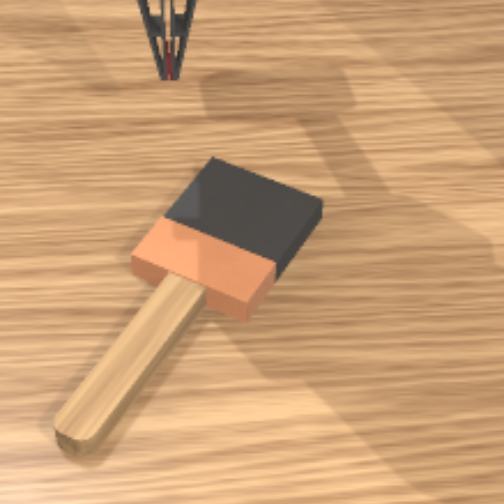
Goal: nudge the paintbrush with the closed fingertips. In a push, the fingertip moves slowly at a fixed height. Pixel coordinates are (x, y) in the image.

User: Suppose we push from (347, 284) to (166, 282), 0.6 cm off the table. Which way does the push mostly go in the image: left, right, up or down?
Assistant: left

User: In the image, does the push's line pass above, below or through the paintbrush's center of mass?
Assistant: Through it

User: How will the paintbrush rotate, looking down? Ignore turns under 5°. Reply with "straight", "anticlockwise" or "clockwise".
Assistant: straight
